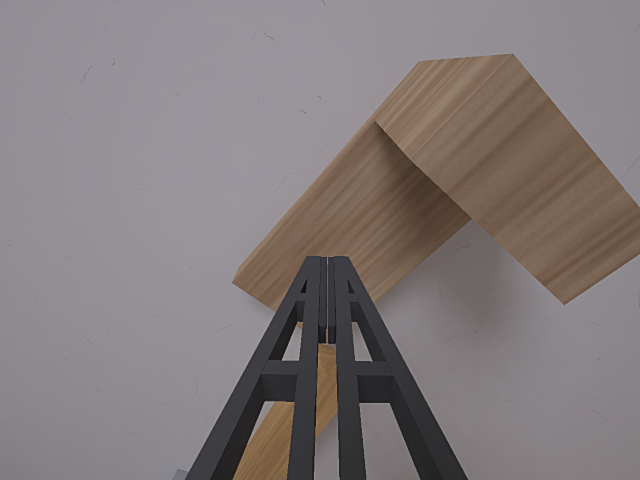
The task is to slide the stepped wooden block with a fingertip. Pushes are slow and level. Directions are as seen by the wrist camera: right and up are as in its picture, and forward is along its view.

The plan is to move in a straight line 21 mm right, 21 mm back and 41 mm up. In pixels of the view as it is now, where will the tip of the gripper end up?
[417, 94]

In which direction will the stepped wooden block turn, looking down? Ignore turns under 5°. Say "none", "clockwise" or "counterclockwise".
clockwise

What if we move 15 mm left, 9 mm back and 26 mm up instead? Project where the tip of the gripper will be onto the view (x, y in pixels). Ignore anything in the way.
[274, 170]

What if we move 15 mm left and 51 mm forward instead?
[291, 257]

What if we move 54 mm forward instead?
[324, 256]

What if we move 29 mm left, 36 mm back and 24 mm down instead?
[177, 407]
